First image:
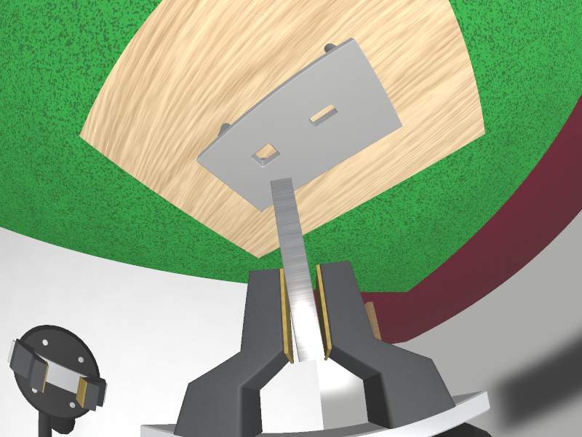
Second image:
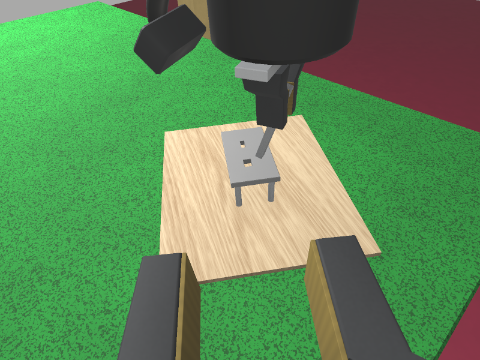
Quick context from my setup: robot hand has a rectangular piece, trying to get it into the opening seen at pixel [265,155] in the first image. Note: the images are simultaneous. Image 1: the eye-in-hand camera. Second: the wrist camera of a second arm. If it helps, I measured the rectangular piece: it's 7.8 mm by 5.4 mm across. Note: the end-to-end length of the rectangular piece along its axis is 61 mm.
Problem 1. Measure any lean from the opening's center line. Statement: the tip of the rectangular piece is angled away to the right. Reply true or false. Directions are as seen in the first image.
false

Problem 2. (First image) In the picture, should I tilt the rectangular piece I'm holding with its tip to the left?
No

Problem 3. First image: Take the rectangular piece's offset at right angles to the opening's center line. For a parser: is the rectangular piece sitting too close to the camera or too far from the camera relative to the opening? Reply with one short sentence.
It is too far from the camera.

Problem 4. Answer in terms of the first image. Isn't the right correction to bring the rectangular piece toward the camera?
Yes

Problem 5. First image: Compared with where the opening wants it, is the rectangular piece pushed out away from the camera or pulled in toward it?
Pushed out

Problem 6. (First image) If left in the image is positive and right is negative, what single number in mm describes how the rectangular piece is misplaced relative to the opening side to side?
-6 mm

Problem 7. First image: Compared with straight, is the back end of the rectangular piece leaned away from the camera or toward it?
Away from the camera

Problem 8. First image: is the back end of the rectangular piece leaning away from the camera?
yes

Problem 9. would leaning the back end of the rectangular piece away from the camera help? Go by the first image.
no

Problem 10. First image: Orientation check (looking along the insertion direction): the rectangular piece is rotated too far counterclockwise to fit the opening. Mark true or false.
False

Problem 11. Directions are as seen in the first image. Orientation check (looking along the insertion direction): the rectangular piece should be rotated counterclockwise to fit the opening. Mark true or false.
True

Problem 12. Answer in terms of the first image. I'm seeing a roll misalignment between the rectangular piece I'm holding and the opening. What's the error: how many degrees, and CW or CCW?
33° CW
